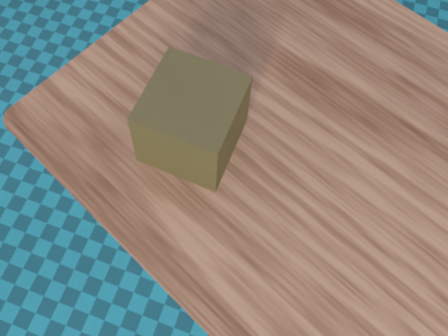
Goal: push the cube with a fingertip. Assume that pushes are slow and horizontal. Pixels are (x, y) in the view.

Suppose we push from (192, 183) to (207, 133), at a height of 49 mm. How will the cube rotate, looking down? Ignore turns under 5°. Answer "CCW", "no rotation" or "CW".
CCW

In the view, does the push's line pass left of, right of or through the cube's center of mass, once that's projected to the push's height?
Right of it

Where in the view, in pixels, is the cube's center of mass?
(192, 119)

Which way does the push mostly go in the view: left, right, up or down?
up
